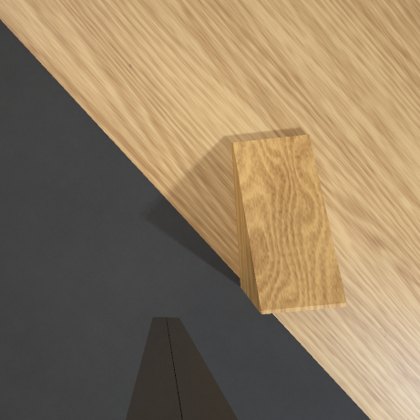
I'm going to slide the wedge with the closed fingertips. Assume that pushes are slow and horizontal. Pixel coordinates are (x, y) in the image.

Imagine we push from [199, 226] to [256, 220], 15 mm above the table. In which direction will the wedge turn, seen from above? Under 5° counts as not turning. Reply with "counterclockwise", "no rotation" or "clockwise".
clockwise
